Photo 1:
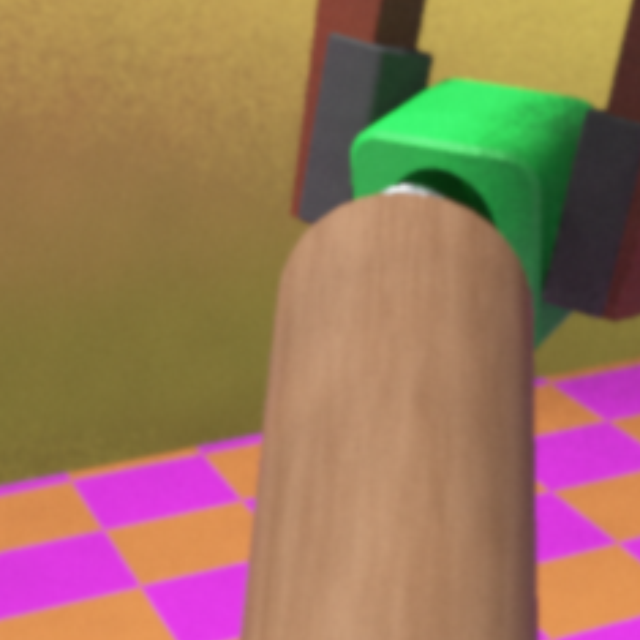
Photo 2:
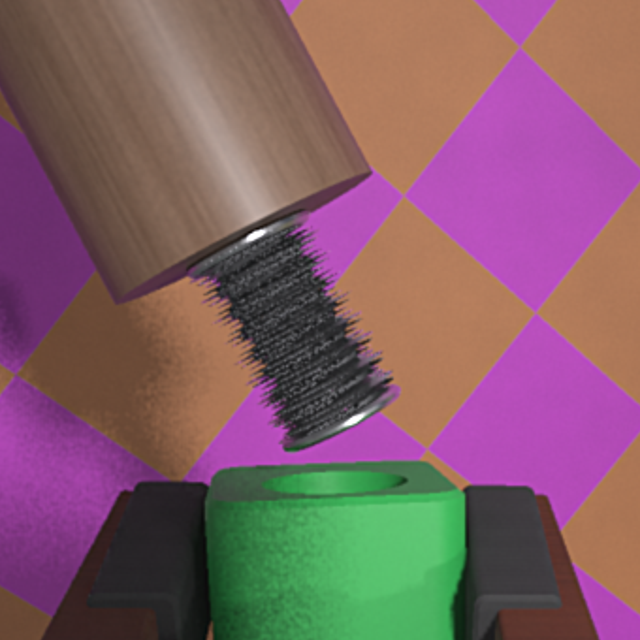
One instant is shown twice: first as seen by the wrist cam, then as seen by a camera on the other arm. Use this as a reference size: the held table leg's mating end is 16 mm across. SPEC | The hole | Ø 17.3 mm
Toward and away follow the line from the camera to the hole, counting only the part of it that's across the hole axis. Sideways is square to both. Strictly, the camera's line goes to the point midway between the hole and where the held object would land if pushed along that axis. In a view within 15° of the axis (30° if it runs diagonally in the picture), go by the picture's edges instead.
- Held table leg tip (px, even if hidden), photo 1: (410, 239)
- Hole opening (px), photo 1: (441, 229)
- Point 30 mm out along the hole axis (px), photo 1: (336, 315)
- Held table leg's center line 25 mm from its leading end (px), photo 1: (406, 322)
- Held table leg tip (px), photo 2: (344, 423)
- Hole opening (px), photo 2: (335, 481)
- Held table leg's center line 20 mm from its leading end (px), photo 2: (260, 265)
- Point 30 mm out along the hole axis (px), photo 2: (325, 220)
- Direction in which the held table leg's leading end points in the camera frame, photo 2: [0.45, 0.86, 0.24]
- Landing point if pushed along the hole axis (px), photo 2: (346, 482)
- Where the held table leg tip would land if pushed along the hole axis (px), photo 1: (433, 220)
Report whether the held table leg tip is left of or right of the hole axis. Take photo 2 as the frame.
Right
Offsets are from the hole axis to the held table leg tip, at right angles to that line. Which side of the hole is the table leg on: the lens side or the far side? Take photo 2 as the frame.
the lens side
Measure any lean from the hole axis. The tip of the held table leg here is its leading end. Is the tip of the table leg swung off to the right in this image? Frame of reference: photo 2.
Yes.
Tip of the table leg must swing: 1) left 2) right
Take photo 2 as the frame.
1
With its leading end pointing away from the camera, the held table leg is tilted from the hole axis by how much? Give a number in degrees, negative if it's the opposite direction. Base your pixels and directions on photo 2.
1
